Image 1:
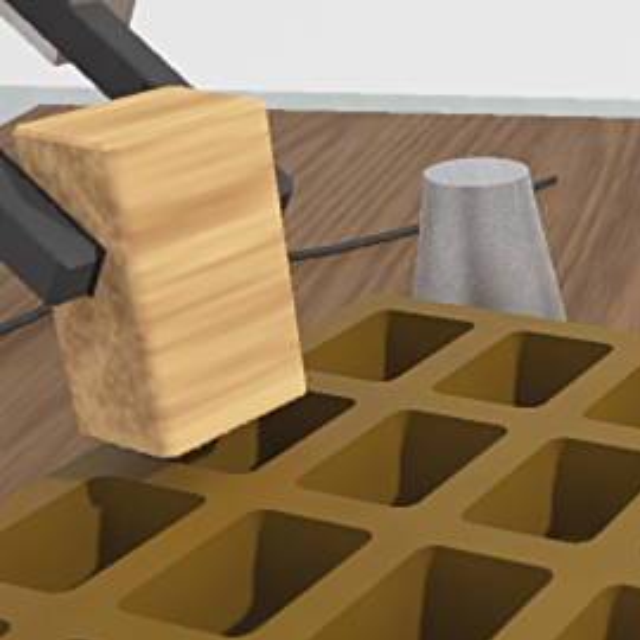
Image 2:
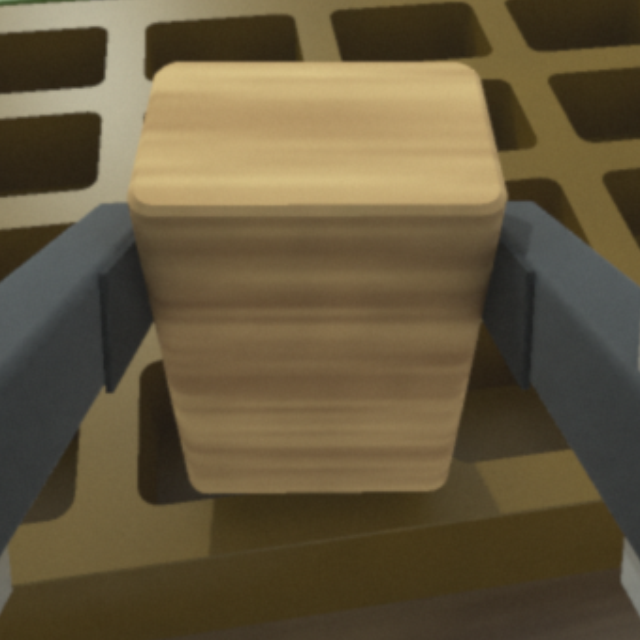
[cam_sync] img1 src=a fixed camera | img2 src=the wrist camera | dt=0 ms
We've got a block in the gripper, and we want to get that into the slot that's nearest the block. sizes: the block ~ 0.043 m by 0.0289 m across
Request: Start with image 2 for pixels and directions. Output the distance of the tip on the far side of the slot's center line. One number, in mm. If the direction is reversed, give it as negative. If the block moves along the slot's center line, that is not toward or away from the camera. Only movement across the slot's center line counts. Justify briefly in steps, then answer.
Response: Image 2: tip at [318, 417], slot at [259, 415]
Image 1: tip at [196, 412], slot at [252, 426]
Let g be the gap along the axis, d the offset away from image 2's camera, and s the offset to the right in image 2
s ≈ 10.6 mm
In image 2 it looks -1.6 mm out along the axis: 0.53 g + 0.85 d - 0.05 s = -1.6
In image 1 it looks 4.4 mm out along the axis: 0.92 g - 0.28 d - 0.28 s = 4.4
Solving: g = 6.4 mm, d = -5.3 mm
Answer: -5.3

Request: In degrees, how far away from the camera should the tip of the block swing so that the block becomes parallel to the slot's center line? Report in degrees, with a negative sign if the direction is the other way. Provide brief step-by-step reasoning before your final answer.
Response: Tip at [318, 417]
50 mm back along its center line: [318, 217]
If it were straight, that would be at [318, 217]
The difference has a component of 0.0 px away from the camera
At about 5.28 px/mm, that's 0.0 / 5.28 = 0.0 mm
Its rear end leans asin(0.0 / 50) = 0° that way
Answer: 0

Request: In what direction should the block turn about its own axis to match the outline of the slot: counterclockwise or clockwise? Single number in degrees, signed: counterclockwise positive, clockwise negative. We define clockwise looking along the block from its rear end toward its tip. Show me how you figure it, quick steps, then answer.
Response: Across its tip, its midline runs from [201, 418] to [435, 416]
Matched to the slot, that would run from [201, 432] to [432, 402]
So it's rolled about 8° clockwise
Answer: 8
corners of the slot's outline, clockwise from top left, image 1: [132, 453], [257, 381], [363, 400], [246, 477]
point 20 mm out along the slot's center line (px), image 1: [238, 343]
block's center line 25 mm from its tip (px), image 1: [177, 305]
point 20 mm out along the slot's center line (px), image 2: [253, 351]
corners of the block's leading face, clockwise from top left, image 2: [208, 354], [427, 352], [443, 488], [193, 491]
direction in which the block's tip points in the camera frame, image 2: [-0.02, 0.71, 0.70]
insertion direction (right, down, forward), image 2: [-0.02, 0.71, 0.70]
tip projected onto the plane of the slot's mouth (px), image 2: [318, 436]
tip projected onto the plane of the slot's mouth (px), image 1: [201, 439]
